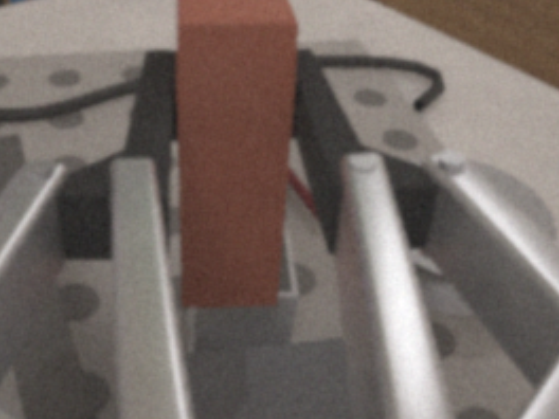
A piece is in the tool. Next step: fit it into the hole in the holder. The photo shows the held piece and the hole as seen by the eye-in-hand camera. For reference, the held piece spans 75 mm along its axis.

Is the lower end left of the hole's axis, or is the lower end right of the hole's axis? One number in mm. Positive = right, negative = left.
-4.5
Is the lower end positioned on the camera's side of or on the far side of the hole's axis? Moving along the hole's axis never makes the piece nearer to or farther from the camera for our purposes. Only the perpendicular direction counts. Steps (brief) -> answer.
Lower end at (226,277), hole at (245,260)
Gap along the axis ≈ 8.8 mm
Pushed straight in, it lands at (224,300)
Its miss has a component of 41.4 px towards the camera
Scale that way ≈ 2.61 px/mm
Offset = 41.4 / 2.61 = 15.9 mm
Final answer: camera's side
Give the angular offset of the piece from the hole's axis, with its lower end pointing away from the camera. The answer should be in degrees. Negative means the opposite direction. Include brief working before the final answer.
Lower end at (226,277)
50 mm back along its center line: (231,107)
If it were straight, that would be at (239,115)
The difference has a component of 7.7 px away from the camera
At about 2.49 px/mm, that's 7.7 / 2.49 = 3.1 mm
Its rear end leans asin(3.1 / 50) = 4° that way, so its lower end points towards the camera
Final answer: -4
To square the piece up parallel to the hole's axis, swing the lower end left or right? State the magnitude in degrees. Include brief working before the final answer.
Lower end at (226,277)
50 mm back along its center line: (231,107)
If it were straight, that would be at (239,115)
The difference has a component of 8.8 px left
At about 4.63 px/mm, that's 8.8 / 4.63 = 1.9 mm
Its rear end leans asin(1.9 / 50) = 2° that way, so its lower end points right
Final answer: left, 2 deg
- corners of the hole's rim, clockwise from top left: (201,230), (283,231), (292,291), (201,291)
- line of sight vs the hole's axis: 45 deg
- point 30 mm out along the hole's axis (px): (253,177)
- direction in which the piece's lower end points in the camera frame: [-0.03, 0.91, 0.41]
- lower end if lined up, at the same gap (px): (247,238)
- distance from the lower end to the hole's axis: 16.5 mm
